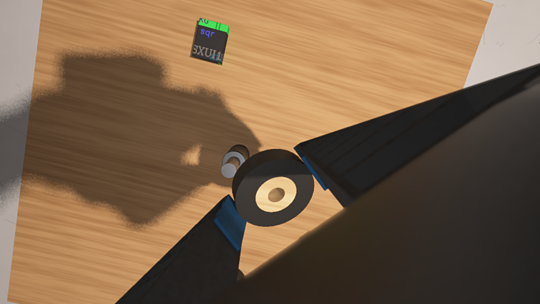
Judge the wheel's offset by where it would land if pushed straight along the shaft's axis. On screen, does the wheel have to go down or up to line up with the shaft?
Up

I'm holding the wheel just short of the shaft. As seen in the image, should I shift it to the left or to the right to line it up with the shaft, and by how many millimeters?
To the left, 24.6 mm

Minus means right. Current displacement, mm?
-24.6 mm

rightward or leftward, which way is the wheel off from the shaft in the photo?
rightward

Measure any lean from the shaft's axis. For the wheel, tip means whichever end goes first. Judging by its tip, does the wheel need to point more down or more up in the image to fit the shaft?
down

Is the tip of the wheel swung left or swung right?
It's swung left.
